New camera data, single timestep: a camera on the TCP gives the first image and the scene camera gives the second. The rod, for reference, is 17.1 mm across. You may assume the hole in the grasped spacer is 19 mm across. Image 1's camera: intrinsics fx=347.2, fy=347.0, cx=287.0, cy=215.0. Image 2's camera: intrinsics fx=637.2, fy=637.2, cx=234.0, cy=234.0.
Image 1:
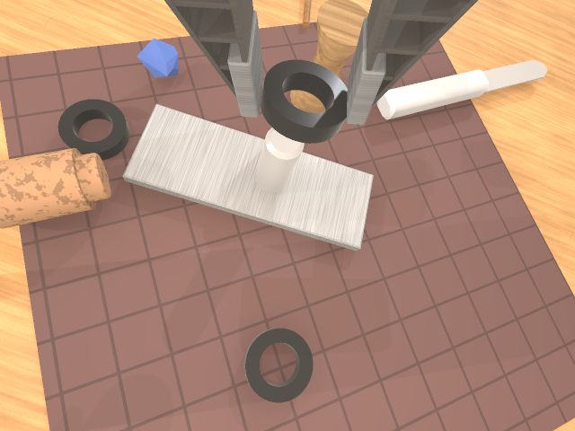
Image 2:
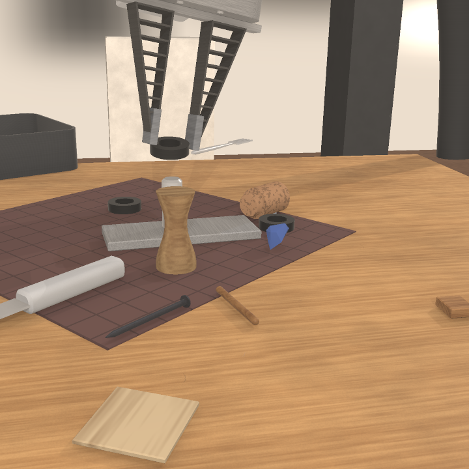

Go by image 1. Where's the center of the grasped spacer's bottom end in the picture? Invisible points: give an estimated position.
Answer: (302, 109)
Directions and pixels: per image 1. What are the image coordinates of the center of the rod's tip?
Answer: (285, 139)
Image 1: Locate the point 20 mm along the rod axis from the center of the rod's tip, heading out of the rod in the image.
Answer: (295, 112)
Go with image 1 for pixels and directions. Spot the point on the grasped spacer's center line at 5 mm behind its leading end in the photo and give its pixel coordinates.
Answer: (306, 99)
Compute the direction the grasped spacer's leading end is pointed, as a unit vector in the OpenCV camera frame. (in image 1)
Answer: [-0.24, 0.44, 0.87]
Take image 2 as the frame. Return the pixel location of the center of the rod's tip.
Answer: (171, 178)
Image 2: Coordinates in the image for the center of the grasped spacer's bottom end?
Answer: (169, 152)
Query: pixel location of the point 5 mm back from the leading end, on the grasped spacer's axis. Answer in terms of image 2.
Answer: (169, 147)
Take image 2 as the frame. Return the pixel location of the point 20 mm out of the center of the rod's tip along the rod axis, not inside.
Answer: (171, 154)
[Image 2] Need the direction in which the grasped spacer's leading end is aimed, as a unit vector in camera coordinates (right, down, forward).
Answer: [-0.06, 0.88, 0.47]
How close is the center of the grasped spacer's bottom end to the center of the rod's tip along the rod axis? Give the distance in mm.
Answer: 21.7 mm
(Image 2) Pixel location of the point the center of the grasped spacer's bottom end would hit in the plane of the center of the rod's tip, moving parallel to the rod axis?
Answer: (169, 178)
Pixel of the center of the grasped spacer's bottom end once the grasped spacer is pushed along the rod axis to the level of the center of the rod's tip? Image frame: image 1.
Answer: (290, 138)
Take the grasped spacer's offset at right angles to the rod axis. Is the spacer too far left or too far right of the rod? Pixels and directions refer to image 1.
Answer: right
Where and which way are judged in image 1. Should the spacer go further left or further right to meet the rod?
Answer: left
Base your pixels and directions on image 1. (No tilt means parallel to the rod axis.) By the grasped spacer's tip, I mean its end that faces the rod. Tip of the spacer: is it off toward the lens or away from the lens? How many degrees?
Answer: Toward the lens, 9°
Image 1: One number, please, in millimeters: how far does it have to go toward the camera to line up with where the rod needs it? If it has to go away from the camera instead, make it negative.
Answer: +1.1 mm
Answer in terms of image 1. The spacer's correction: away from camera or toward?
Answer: Toward the camera.
